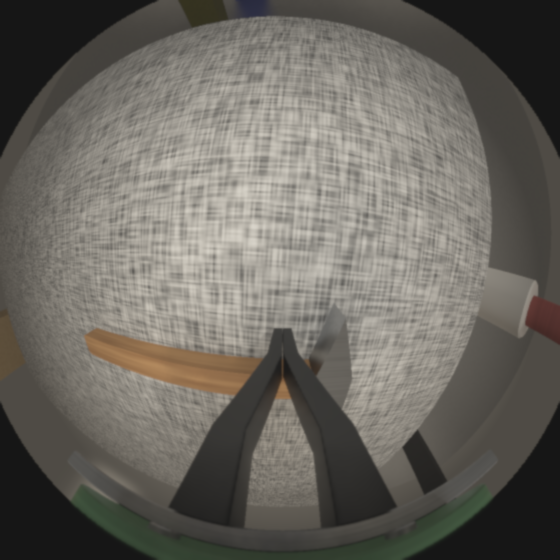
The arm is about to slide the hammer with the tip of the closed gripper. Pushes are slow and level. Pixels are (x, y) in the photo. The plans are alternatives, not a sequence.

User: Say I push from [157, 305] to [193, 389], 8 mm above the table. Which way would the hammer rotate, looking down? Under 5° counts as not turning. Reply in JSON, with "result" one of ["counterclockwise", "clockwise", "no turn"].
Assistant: {"result": "counterclockwise"}

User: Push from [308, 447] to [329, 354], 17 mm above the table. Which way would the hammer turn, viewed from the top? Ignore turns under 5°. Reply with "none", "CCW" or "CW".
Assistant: CCW

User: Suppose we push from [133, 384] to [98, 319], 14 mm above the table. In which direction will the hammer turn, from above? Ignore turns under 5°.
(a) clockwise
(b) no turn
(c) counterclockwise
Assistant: a

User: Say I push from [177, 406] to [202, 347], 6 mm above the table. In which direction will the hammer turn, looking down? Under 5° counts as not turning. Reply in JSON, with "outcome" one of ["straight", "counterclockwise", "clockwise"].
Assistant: {"outcome": "clockwise"}

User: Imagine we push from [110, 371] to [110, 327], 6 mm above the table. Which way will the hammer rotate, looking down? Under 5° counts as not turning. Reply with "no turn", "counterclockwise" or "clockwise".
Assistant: clockwise

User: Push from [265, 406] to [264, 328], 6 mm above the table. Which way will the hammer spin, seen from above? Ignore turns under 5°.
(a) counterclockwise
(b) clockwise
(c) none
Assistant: b
